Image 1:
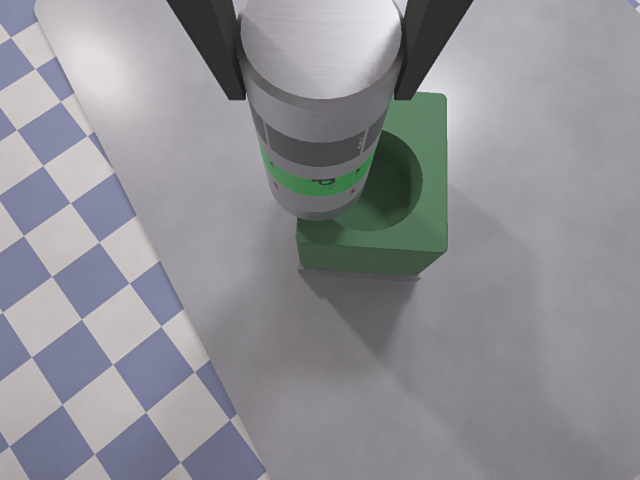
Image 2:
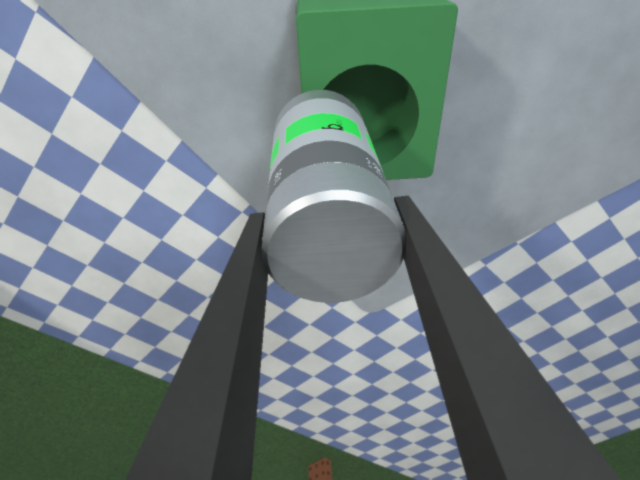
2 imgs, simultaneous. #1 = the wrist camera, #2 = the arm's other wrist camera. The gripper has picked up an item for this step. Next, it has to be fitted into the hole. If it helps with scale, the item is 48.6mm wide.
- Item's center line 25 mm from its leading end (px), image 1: (317, 153)
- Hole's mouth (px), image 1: (366, 177)
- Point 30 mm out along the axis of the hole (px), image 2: (374, 144)
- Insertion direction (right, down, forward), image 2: [-0.04, -0.62, 0.79]
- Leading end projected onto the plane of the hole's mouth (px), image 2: (319, 130)
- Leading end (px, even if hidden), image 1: (316, 176)
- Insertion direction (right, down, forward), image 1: [-0.01, 0.26, 0.97]
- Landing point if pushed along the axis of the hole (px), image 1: (316, 180)

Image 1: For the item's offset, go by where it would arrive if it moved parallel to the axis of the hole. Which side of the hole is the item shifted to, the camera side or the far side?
The camera side, 6 mm.
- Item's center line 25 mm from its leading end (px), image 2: (322, 155)
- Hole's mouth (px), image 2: (365, 121)
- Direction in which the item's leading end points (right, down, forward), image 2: [-0.05, -0.61, 0.79]
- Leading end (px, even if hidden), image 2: (319, 134)

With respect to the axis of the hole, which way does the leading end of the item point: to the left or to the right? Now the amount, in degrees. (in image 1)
1 deg left

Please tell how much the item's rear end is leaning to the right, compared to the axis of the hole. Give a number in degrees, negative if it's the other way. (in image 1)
1
